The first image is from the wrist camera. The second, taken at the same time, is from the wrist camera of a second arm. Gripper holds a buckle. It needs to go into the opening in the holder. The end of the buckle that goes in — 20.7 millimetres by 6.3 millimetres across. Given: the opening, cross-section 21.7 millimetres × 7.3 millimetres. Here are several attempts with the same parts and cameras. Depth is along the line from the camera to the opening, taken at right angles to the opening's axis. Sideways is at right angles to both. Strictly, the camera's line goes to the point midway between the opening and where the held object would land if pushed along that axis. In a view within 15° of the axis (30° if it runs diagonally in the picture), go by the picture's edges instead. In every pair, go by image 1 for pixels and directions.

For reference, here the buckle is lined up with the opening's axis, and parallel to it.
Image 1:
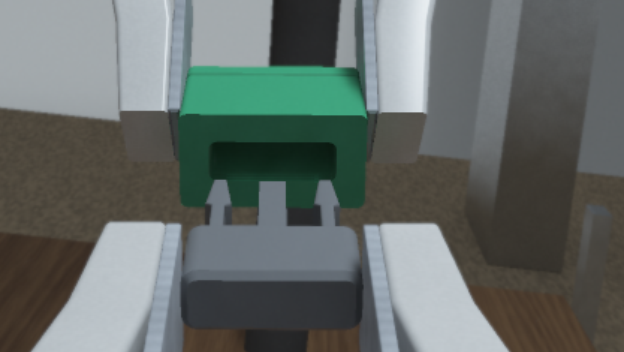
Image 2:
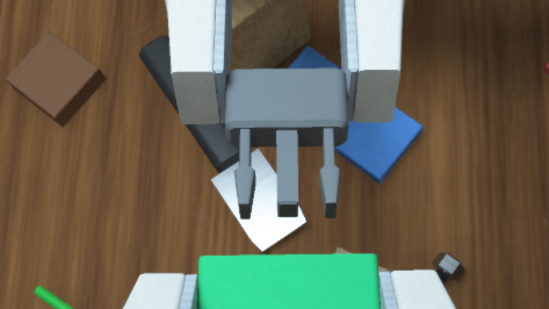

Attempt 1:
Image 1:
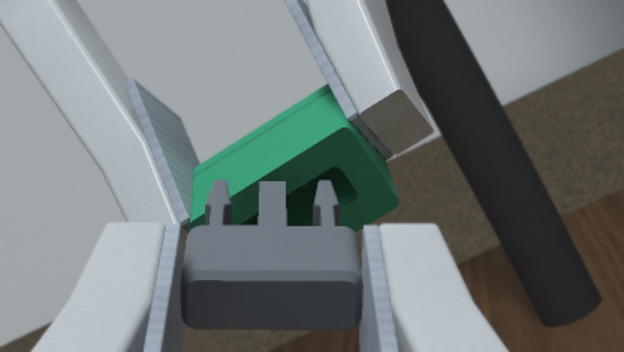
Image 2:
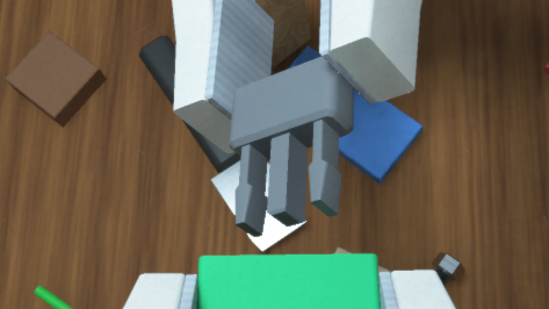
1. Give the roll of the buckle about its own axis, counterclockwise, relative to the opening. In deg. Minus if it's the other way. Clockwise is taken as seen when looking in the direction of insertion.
-33.8
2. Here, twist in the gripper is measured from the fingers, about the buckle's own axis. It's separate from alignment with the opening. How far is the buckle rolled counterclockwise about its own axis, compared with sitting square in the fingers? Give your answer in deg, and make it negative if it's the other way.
0.0
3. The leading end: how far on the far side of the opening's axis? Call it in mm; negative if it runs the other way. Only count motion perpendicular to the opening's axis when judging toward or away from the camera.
-6.9
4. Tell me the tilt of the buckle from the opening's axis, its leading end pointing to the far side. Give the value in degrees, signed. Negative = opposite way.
-2.0
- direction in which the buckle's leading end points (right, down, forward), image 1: [-0.01, -0.35, 0.94]
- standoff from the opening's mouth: 7.5 mm

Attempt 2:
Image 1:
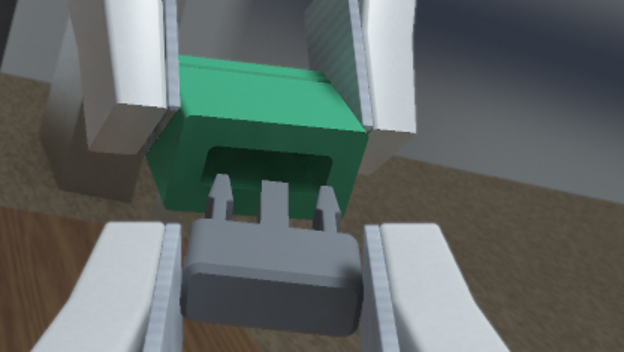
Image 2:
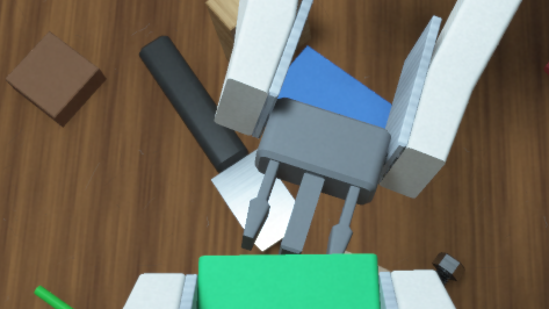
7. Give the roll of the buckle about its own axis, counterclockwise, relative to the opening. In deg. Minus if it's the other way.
+6.9
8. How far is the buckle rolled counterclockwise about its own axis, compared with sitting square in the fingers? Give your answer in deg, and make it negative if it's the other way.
-6.8
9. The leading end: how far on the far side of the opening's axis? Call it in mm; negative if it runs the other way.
+1.7
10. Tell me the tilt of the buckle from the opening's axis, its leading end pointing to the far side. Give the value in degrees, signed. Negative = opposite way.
+12.2
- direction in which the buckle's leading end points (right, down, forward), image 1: [-0.01, -0.35, 0.94]
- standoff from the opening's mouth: 4.8 mm
